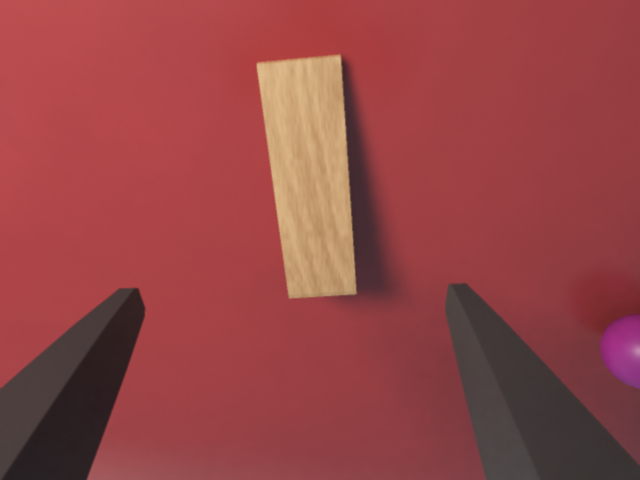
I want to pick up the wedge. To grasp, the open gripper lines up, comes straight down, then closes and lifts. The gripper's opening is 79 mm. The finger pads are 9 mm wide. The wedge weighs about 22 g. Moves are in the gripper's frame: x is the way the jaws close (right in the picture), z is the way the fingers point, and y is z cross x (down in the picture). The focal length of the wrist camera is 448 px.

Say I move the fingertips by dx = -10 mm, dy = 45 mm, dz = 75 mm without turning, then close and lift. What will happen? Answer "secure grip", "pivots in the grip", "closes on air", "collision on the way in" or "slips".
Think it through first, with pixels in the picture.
Open fingertips: (200, 259) and (373, 256)
Their height above the table: 9 mm
Way in: clear.
The fingers overlap it by 12 mm from their tips.
Width at the pads: 31 mm
Once gripped, the pads press on it about 5° from head-on.
Weight: about 22 g
Center of mass: (315, 211), 24 mm horizontally from the middle of where it's gripped
The pads can hold that.
Answer: secure grip

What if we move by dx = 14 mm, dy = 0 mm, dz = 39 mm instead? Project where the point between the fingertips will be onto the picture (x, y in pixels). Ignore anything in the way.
(343, 214)

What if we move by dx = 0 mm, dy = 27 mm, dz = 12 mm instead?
(300, 333)

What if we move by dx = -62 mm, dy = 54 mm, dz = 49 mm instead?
(161, 315)

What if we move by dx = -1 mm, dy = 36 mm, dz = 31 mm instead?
(302, 312)

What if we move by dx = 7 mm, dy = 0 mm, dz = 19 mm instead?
(321, 251)

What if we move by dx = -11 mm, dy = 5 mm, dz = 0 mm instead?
(251, 310)

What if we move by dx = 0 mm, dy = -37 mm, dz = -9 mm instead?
(278, 187)
